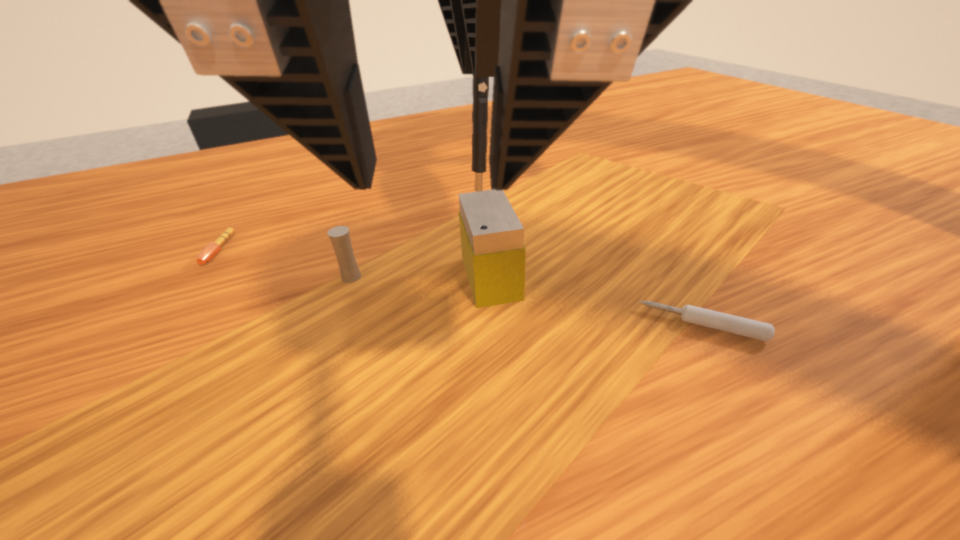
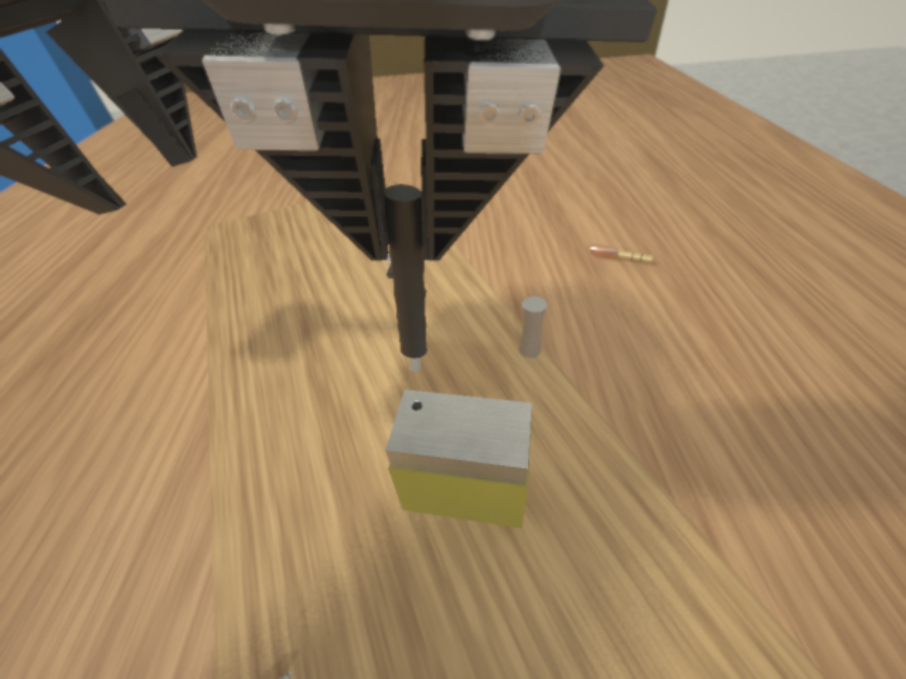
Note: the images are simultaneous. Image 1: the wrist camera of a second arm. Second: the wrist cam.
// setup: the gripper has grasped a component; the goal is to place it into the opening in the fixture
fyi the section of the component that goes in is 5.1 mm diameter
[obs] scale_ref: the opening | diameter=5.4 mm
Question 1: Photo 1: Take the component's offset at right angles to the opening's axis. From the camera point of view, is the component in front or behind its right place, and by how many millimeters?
Behind, 1.5 mm
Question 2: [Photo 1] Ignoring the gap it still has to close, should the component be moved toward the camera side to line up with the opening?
Yes
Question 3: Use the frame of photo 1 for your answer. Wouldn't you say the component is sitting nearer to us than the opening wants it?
No
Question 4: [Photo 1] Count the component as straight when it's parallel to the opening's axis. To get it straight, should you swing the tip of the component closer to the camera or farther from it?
farther
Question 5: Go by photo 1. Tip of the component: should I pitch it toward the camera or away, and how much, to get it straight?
Away, 7°
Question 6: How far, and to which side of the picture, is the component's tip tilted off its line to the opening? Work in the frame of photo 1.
4° to the left
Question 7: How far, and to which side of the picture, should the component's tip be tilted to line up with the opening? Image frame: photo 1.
4° to the right
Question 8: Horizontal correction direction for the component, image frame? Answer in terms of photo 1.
right
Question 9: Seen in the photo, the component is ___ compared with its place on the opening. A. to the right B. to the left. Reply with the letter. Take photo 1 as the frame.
B
